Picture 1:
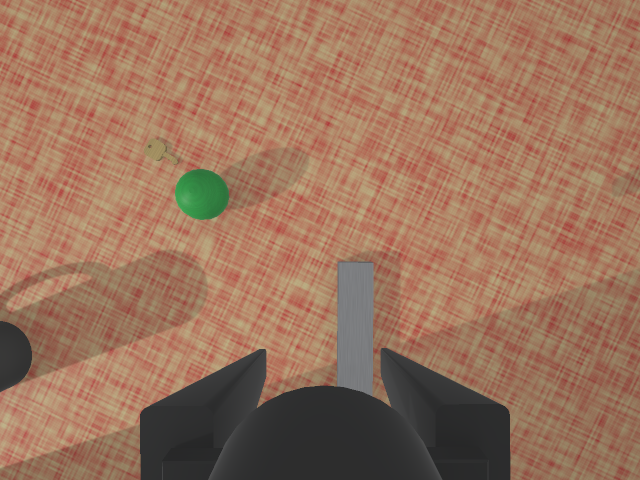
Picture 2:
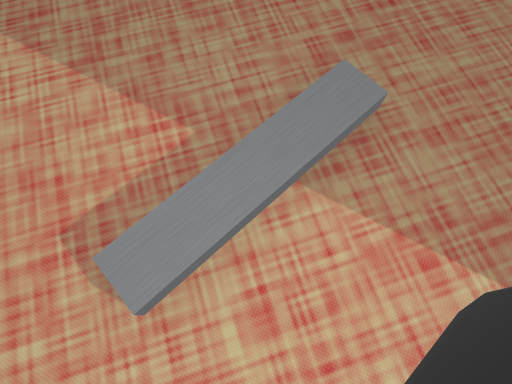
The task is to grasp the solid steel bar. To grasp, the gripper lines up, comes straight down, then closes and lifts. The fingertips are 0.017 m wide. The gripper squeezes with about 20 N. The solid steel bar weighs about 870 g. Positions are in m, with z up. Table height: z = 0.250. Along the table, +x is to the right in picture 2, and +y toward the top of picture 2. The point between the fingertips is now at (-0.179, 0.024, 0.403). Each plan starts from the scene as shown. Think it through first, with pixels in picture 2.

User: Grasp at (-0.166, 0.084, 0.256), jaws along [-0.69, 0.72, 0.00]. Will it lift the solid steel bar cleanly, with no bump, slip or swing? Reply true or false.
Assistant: Open fingertips: (218, 137) and (294, 209)
Their height above the table: 0.006 m
Way in: clear.
The fingers overlap it by 0.009 m from their tips.
Width at the pads: 0.036 m
Once gripped, the pads press on it head-on.
Weight: about 870 g
Center of mass: (255, 172), 0.001 m horizontally from the middle of where it's gripped
The pads can hold that.
Answer: true

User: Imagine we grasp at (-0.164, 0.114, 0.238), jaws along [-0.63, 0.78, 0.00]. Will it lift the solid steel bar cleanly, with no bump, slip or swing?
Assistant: Open fingertips: (229, 113) and (290, 178)
Their height above the table: -0.012 m
Way in: a finger hits the solid steel bar at (289, 169).
Answer: No

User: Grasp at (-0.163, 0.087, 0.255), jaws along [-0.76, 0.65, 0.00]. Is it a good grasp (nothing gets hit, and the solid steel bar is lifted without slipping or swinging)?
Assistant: Open fingertips: (221, 138) and (304, 202)
Their height above the table: 0.005 m
Way in: clear.
The fingers overlap it by 0.011 m from their tips.
Width at the pads: 0.038 m
Once gripped, the pads press on it about 5° from head-on.
Weight: about 870 g
Center of mass: (255, 172), 0.005 m horizontally from the middle of where it's gripped
The pads can hold that.
Answer: Yes.

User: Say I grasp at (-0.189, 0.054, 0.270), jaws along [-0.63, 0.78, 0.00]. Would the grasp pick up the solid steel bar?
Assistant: Open fingertips: (175, 169) and (249, 263)
Their height above the table: 0.020 m
Way in: clear.
Between the pads: nothing. They close 0.004 m short of it.
Answer: No

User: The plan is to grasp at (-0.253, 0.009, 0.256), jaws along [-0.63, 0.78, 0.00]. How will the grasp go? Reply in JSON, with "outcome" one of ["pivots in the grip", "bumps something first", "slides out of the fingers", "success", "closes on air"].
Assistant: Open fingertips: (56, 255) and (117, 362)
Their height above the table: 0.006 m
Way in: clear.
Between the pads: nothing. They close 0.009 m to the side of it.
Answer: {"outcome": "closes on air"}

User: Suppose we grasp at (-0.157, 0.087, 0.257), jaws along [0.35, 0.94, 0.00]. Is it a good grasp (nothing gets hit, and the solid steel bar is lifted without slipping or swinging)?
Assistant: Open fingertips: (250, 216) and (287, 123)
Their height above the table: 0.007 m
Way in: a finger hits the solid steel bar at (300, 115).
Answer: No
